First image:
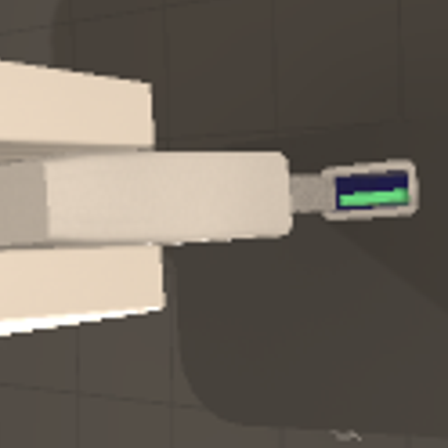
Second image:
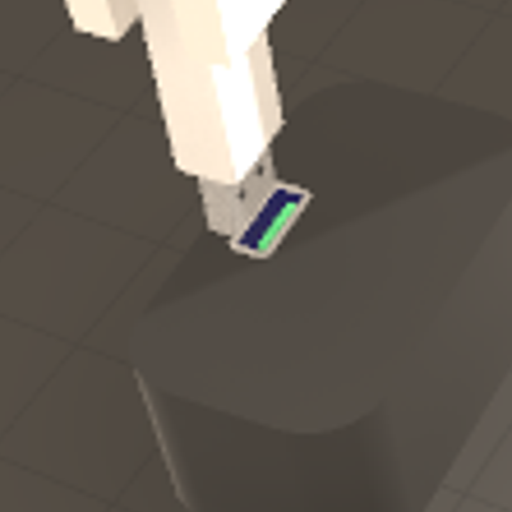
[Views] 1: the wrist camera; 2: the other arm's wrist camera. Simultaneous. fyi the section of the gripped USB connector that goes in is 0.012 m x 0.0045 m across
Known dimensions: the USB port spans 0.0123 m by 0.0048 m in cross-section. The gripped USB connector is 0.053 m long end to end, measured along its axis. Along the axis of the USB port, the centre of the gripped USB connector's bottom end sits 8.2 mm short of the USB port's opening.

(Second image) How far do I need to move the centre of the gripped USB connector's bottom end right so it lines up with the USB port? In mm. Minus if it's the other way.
3.3
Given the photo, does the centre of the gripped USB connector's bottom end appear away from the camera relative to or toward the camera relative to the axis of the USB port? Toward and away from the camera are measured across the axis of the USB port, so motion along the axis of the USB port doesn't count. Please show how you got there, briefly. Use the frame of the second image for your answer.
The second image: tip at (243, 207), USB port at (270, 219)
The first image: tip at (297, 196), USB port at (367, 190)
Let g be the gap along the axis, d the offset away from the second image's camera, and s the offset to the right in the second image
s ≈ -3.3 mm
In the second image it looks 2.7 mm out along the axis: 0.71 g + 0.7 d = 2.7
In the first image it looks 9.0 mm out along the axis: 0.54 g - 0.59 d - 0.59 s = 9.0
Solving: g = 8.2 mm, d = -4.5 mm
=> toward
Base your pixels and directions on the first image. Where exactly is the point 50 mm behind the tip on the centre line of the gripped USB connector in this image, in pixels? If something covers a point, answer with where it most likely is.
(26, 204)
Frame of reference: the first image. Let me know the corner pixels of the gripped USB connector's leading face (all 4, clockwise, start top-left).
(257, 183), (335, 174), (338, 209), (260, 216)
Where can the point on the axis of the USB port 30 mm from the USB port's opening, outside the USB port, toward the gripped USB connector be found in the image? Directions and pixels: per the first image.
(224, 190)
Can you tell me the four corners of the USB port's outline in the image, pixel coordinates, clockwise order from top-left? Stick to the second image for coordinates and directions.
(276, 187), (304, 195), (264, 252), (235, 244)
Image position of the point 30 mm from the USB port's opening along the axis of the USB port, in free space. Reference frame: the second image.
(232, 70)
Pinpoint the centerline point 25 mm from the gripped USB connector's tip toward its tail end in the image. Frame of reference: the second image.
(215, 76)
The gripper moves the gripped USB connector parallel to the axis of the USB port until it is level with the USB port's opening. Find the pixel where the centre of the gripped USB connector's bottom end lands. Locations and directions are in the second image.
(254, 245)
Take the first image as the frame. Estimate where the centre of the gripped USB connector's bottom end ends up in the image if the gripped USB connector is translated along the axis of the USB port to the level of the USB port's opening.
(333, 196)
